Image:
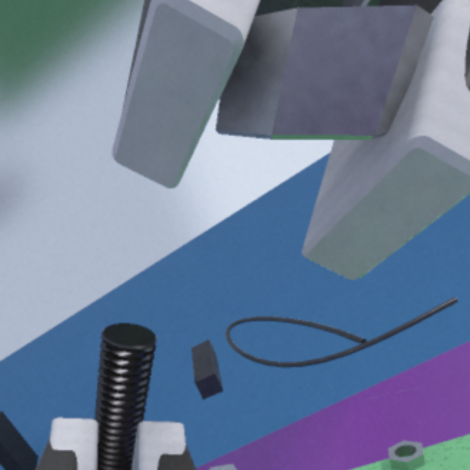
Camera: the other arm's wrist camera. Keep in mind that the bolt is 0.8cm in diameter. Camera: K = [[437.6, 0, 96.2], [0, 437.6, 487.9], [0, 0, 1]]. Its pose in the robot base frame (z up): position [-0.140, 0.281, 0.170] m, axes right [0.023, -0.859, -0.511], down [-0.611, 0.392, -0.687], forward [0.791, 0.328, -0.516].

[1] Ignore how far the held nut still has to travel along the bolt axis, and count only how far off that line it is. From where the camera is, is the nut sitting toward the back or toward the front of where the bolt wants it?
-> front
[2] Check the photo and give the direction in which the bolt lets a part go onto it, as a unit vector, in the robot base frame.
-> [0.11, 0.57, -0.82]
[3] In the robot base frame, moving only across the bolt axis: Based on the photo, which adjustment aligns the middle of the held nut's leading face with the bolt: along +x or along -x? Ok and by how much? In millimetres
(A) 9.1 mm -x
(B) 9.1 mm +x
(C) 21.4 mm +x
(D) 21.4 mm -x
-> B
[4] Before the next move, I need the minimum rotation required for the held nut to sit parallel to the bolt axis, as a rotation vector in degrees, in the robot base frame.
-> [4, -2, -1]
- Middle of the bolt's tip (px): x=129, y=334
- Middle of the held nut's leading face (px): x=302, y=134
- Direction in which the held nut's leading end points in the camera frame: [0.00, 0.74, 0.67]
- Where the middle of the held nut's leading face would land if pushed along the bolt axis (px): x=228, y=374
